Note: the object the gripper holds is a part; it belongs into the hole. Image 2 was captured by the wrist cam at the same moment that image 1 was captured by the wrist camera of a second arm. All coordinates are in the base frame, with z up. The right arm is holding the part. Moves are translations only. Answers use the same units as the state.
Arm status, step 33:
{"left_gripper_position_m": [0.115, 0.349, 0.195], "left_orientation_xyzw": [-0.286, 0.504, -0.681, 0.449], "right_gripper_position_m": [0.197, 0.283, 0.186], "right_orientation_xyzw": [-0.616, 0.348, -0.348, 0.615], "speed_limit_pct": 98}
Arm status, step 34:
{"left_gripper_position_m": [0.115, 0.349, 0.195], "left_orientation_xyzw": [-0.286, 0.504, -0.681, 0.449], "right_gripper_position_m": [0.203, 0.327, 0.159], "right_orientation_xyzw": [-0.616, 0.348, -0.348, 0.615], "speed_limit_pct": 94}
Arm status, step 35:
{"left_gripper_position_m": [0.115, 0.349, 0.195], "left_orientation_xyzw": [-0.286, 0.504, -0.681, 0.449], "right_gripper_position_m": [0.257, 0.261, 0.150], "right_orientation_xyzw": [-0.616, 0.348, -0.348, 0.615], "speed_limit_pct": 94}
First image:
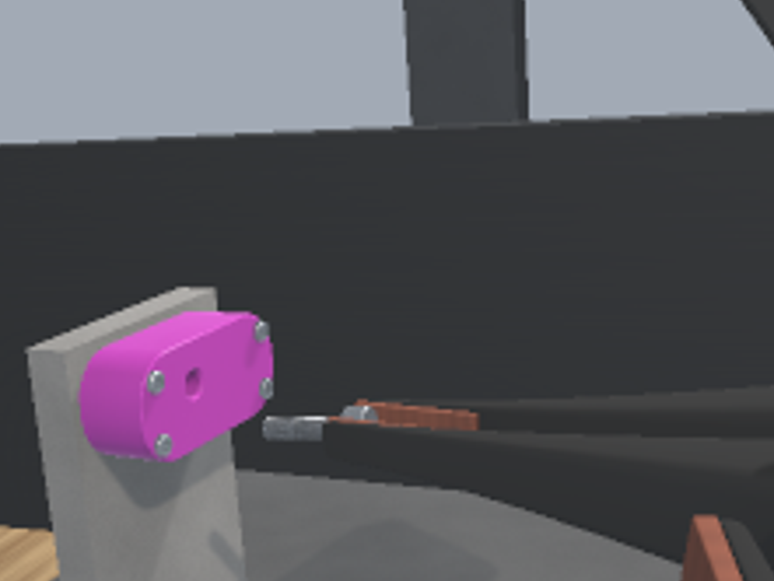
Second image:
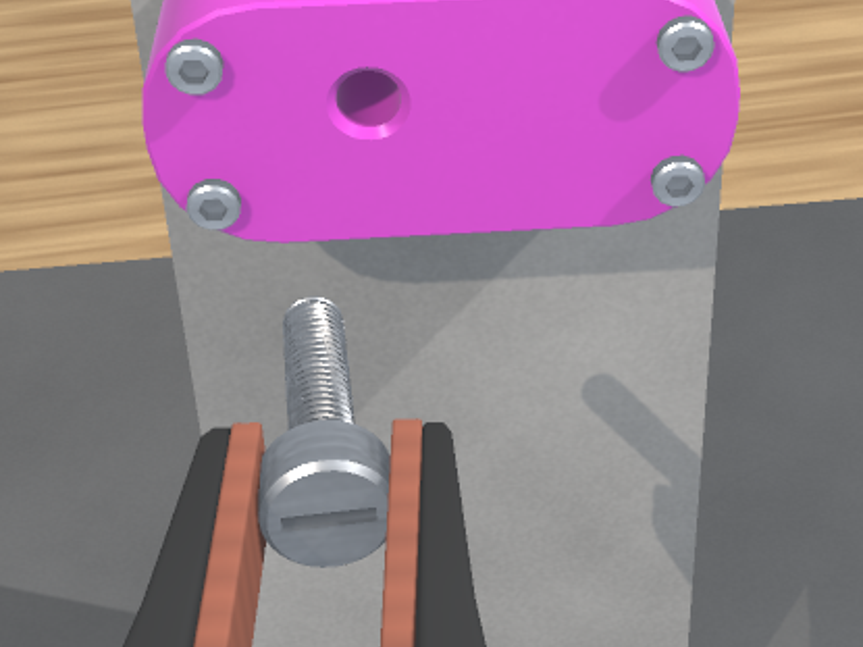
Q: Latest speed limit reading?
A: 94%
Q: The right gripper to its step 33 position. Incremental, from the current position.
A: [-0.060, 0.022, 0.036]
